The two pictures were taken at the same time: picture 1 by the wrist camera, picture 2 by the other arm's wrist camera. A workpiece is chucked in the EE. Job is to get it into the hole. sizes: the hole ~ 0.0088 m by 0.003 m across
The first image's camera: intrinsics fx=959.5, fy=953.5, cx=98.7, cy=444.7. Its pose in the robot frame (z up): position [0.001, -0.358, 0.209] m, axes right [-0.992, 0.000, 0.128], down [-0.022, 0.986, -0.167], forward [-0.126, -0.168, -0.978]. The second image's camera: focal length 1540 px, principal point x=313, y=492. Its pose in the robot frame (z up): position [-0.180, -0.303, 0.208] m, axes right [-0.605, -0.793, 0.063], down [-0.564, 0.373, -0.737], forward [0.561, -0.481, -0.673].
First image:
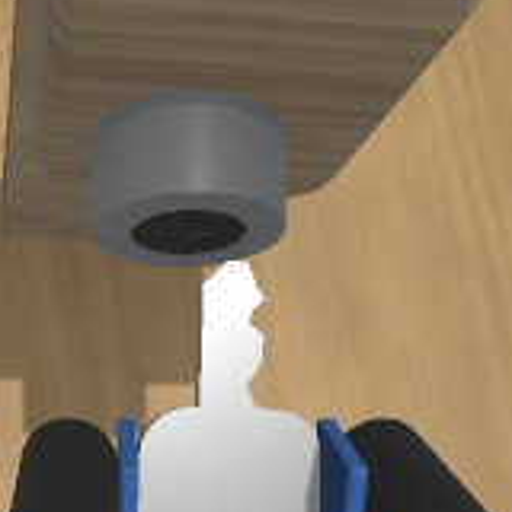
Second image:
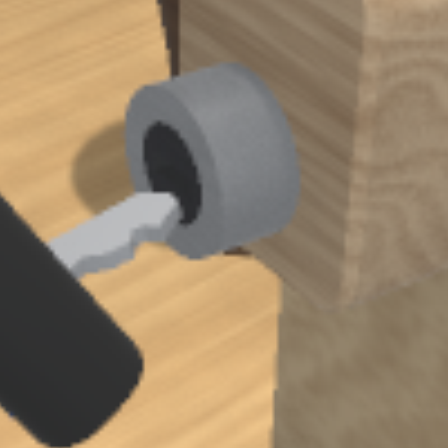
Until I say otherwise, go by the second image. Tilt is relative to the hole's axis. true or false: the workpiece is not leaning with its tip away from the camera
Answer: true

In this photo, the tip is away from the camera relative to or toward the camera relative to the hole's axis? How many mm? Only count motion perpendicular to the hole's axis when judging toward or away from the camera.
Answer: Toward, 4.7 mm

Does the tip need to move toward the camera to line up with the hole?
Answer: No

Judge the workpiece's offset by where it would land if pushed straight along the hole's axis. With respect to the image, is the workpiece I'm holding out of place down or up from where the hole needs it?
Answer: down

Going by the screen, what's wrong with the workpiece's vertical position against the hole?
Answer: It's low

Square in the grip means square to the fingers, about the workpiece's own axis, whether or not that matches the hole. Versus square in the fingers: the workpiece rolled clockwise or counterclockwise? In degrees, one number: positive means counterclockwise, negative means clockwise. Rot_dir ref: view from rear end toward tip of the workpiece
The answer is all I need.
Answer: -6

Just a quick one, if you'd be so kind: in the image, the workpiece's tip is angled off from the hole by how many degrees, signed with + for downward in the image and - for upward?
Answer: -9°

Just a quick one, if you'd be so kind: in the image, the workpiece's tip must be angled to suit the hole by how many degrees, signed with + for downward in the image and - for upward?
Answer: +9°
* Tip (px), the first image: x=234, y=263
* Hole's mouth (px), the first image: x=188, y=233
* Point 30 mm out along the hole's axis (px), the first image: x=192, y=465
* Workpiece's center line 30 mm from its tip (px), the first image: x=226, y=495
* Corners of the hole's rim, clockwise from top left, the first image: x=156, y=226, x=224, y=230, x=218, y=239, x=152, y=236
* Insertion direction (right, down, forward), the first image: [0.00, -0.99, 0.17]
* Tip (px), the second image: x=175, y=205
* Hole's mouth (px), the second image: x=172, y=174
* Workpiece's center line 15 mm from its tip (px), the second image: x=81, y=256
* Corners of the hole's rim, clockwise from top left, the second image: x=154, y=150, x=189, y=179, x=189, y=198, x=154, y=169
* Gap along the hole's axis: 3.5 mm
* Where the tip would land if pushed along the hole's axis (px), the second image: x=197, y=197
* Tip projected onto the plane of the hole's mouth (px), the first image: x=234, y=237

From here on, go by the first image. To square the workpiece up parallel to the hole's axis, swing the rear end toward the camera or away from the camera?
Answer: Toward

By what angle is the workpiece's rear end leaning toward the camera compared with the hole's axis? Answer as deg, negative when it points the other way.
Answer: -11

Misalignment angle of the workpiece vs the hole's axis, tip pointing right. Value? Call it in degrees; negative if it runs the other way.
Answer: +3

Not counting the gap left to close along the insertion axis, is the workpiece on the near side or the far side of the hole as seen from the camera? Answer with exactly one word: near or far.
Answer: far
